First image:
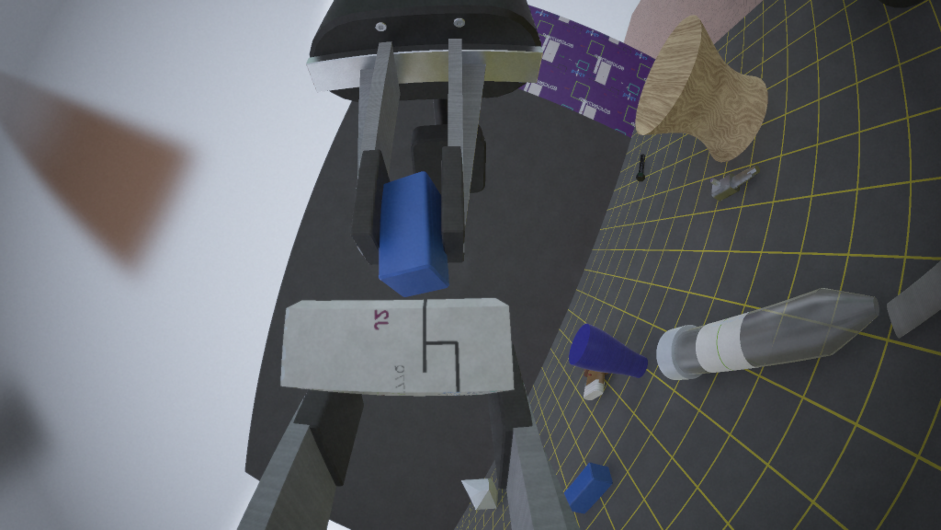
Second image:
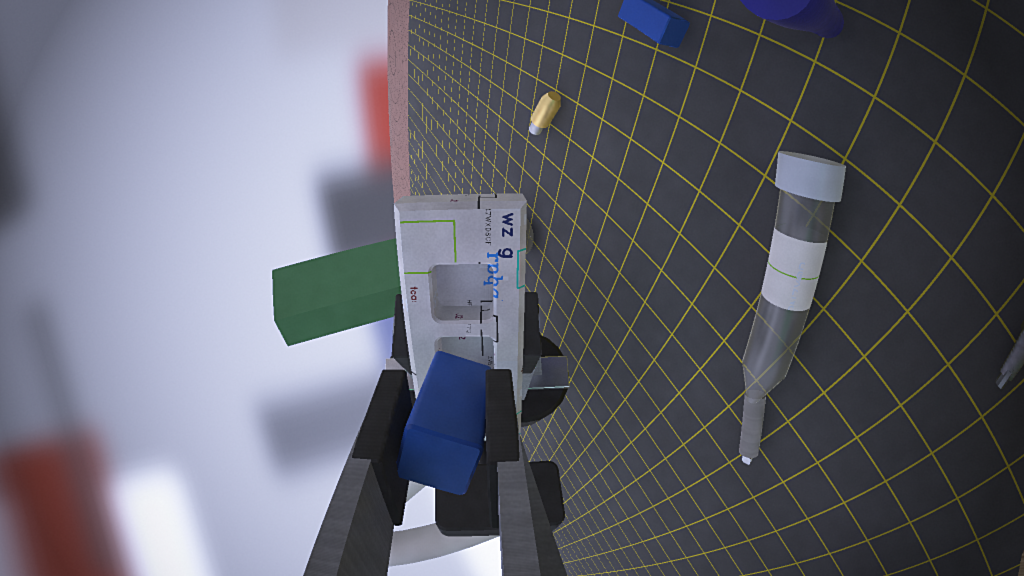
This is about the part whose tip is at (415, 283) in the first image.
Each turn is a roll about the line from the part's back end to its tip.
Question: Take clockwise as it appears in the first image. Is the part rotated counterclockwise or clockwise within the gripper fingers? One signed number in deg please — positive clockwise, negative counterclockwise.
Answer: -19
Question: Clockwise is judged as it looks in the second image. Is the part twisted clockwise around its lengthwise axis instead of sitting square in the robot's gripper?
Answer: Yes
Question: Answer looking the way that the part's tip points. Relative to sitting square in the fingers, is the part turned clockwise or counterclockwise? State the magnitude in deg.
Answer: Clockwise, 19°
